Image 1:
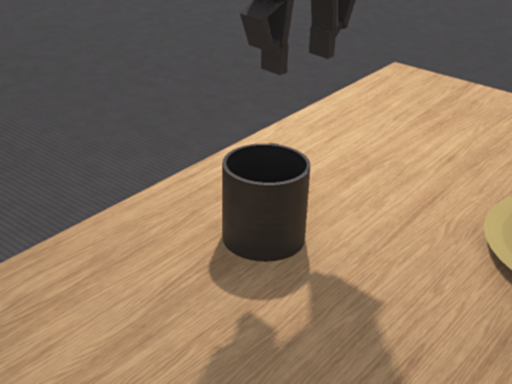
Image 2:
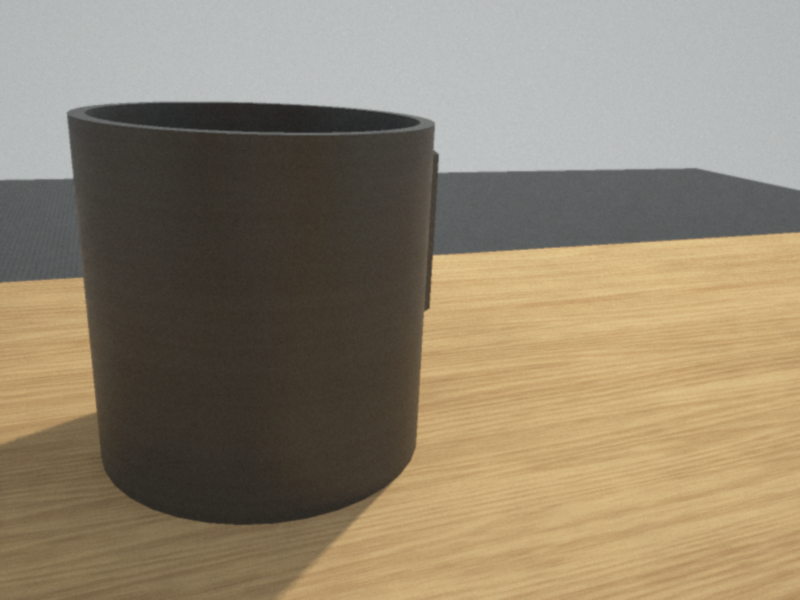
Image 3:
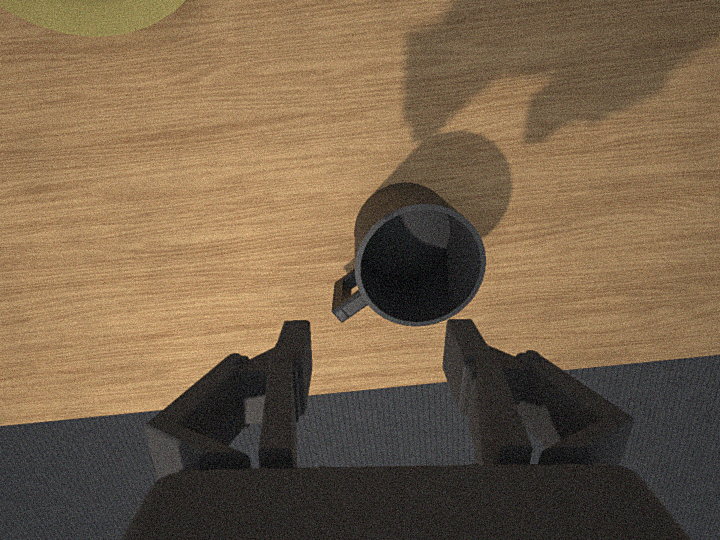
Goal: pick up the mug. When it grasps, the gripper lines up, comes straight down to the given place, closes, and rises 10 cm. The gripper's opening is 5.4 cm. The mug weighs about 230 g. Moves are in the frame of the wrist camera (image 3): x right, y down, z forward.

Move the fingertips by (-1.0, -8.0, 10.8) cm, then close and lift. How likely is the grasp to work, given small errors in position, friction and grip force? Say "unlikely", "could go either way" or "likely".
unlikely

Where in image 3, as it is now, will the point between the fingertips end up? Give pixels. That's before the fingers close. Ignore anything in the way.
(356, 199)

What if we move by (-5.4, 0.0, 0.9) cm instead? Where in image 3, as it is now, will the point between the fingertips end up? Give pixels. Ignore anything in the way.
(251, 341)

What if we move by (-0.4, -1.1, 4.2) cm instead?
(366, 307)
